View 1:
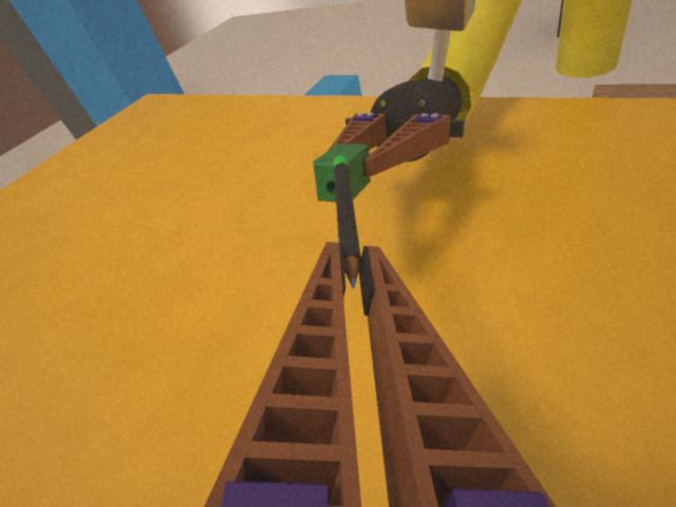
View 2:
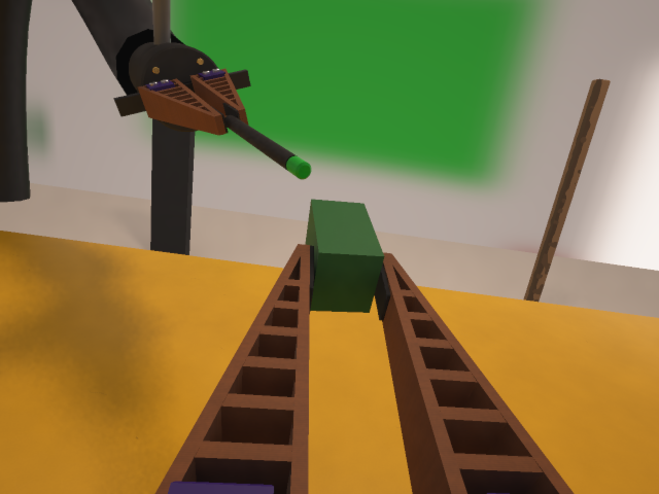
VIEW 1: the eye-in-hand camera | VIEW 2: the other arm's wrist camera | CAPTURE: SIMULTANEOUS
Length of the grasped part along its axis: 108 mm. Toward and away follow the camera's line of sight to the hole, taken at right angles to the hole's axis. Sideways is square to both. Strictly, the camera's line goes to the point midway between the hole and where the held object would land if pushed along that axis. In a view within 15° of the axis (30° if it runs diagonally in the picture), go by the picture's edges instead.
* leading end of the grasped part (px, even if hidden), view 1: [340, 161]
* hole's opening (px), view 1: [332, 187]
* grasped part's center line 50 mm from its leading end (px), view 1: [344, 204]
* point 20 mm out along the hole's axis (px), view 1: [318, 200]
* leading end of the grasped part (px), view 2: [304, 171]
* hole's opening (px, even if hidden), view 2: [329, 230]
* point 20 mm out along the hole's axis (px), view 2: [325, 208]
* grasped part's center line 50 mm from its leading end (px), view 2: [259, 141]
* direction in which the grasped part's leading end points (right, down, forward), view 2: [0.52, 0.46, -0.72]
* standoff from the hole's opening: 1.25 cm
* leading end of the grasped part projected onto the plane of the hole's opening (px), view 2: [306, 184]
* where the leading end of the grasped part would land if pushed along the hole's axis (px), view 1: [348, 154]

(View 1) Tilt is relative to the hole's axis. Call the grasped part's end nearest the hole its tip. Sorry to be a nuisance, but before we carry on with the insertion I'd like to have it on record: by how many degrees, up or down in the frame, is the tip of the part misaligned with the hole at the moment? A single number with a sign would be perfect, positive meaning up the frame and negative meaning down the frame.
+19°

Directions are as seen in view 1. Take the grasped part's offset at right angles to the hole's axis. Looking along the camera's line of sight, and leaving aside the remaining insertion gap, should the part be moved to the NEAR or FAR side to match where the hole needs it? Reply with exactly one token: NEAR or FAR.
FAR

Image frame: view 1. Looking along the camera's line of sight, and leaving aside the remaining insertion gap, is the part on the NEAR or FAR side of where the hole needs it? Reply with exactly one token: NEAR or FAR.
NEAR

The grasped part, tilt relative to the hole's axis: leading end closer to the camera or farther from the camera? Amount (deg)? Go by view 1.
farther, 17 deg

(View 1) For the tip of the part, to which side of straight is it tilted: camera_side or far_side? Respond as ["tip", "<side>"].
["tip", "far_side"]

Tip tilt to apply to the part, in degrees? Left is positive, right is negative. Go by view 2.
+25°

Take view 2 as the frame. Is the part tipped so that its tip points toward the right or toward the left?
Its tip points toward the right.
